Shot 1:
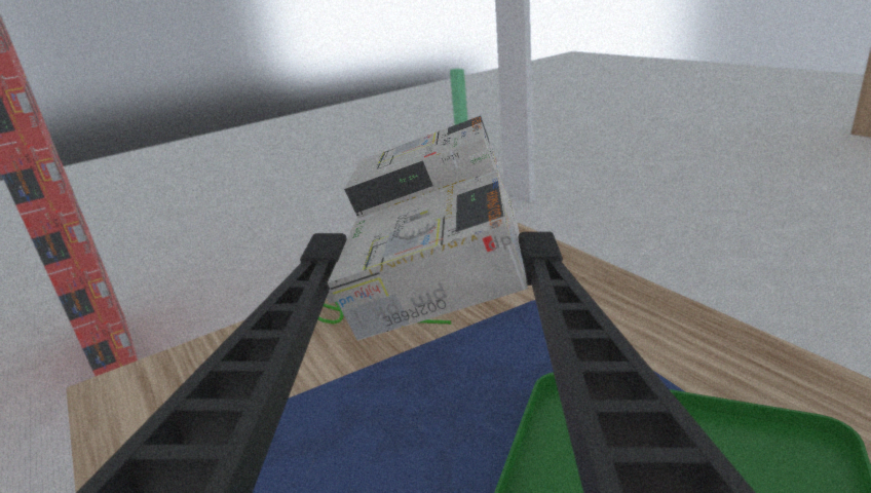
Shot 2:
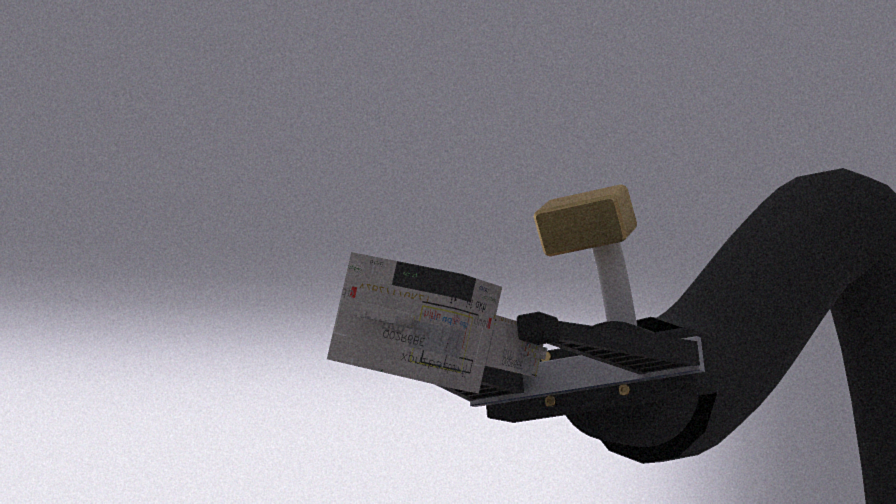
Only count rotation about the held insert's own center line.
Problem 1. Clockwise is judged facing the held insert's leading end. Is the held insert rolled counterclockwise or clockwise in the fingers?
clockwise

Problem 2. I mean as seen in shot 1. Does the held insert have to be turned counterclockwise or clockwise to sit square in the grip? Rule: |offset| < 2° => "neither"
clockwise

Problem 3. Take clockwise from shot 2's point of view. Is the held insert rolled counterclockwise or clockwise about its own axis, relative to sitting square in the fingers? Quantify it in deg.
20° clockwise

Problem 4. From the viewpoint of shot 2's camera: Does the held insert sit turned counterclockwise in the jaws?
no
